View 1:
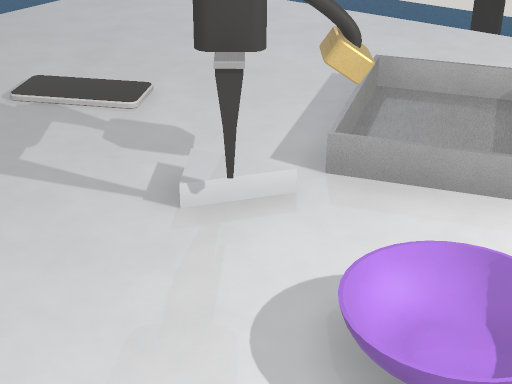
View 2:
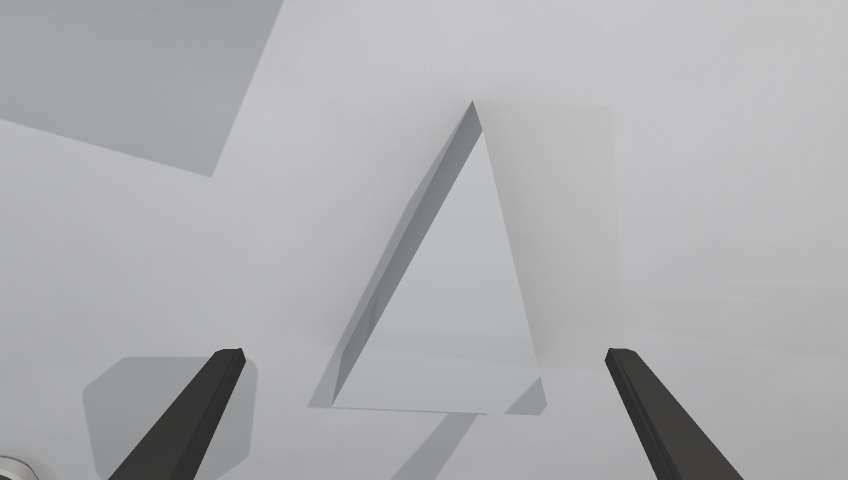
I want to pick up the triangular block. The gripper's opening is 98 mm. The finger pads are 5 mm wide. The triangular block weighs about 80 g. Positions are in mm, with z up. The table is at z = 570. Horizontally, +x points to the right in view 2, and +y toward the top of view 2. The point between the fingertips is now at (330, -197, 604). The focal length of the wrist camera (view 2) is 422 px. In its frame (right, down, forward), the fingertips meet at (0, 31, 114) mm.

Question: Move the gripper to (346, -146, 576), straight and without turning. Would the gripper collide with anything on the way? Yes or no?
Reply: No

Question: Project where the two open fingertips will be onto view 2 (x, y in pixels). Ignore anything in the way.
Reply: (296, 136) and (676, 136)
